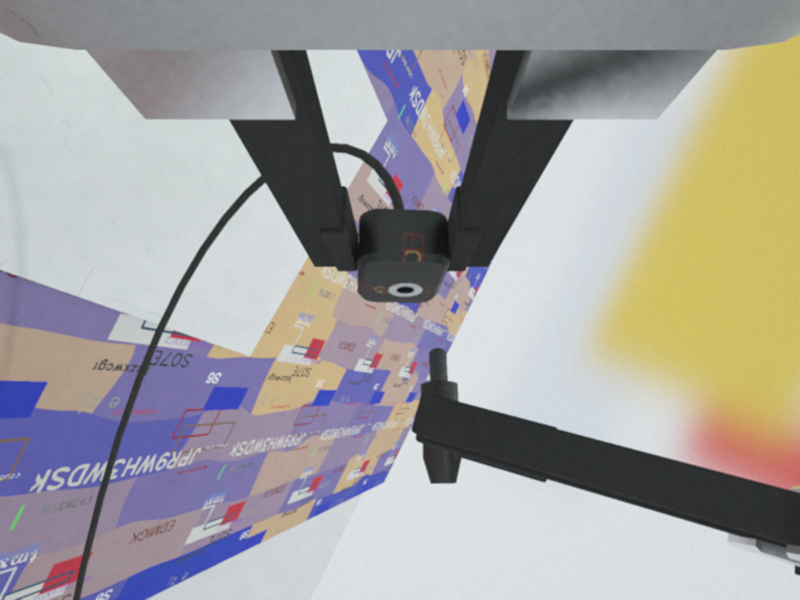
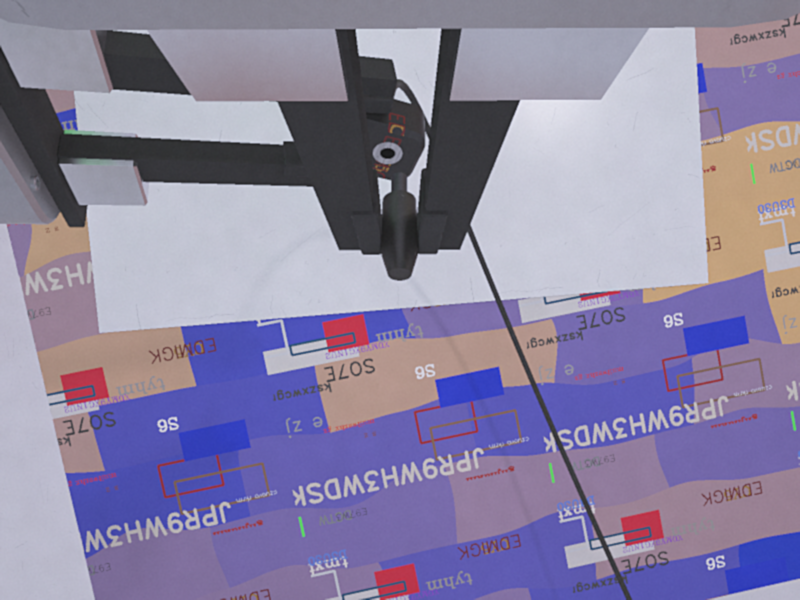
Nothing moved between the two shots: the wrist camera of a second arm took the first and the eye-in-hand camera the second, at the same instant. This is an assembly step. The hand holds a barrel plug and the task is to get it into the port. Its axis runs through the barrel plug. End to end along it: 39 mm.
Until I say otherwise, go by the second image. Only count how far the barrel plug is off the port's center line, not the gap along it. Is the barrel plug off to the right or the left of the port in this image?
The right
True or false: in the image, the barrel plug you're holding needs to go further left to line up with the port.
True
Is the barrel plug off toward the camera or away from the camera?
toward the camera
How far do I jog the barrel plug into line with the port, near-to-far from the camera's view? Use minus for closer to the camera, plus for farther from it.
+9.0 mm
